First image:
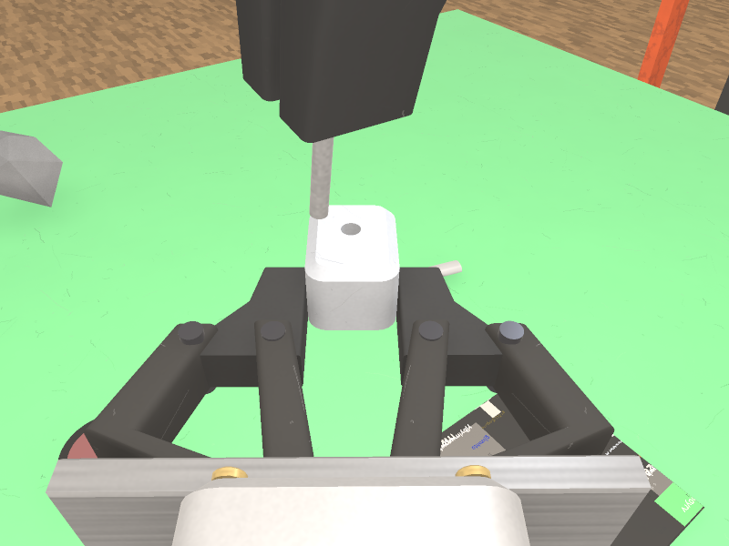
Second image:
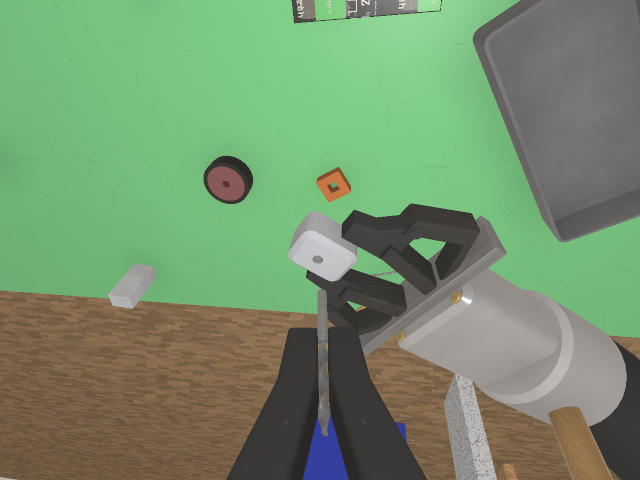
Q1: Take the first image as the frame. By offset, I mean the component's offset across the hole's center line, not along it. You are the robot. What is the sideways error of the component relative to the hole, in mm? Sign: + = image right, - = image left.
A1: -6.4 mm

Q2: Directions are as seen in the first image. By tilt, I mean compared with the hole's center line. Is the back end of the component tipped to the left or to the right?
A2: right

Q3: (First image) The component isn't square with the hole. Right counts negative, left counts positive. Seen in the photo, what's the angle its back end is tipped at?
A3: -5°

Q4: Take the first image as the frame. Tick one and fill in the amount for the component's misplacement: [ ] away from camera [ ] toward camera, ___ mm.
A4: Toward camera, 6.8 mm

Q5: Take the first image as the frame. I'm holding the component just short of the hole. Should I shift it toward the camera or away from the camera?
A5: I should shift it away from the camera.

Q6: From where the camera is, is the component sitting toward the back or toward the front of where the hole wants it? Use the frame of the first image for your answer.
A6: front

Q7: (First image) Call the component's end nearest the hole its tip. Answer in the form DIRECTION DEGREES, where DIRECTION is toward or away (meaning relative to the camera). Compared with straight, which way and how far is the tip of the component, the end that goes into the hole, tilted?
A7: away 5

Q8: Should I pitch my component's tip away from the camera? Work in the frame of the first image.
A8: No.
